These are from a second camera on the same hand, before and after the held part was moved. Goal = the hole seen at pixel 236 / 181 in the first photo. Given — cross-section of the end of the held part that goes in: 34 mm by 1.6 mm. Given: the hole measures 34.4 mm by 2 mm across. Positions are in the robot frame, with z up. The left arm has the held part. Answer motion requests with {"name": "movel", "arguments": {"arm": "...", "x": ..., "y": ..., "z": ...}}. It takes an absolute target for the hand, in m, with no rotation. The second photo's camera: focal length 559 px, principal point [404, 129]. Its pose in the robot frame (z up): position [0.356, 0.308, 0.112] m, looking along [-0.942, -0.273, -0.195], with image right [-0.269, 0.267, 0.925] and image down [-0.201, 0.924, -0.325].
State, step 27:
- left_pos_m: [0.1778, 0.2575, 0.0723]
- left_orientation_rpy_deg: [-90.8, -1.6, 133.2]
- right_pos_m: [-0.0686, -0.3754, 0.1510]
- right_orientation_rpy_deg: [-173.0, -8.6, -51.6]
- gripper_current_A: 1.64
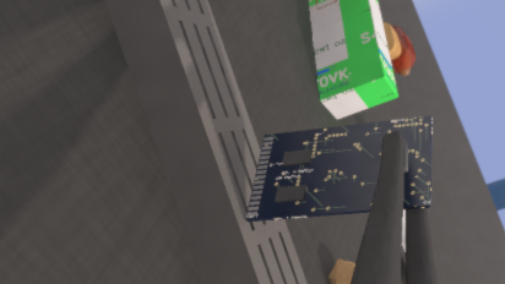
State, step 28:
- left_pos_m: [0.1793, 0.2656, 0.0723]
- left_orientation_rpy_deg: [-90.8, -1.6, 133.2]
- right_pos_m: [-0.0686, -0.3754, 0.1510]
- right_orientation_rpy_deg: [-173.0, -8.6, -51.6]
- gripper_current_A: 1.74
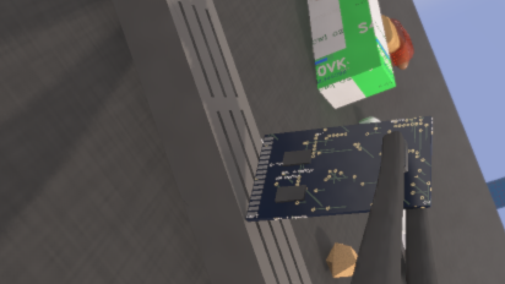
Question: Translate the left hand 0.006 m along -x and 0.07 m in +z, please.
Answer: {"name": "movel", "arguments": {"arm": "left", "x": 0.1733, "y": 0.2656, "z": 0.1423}}
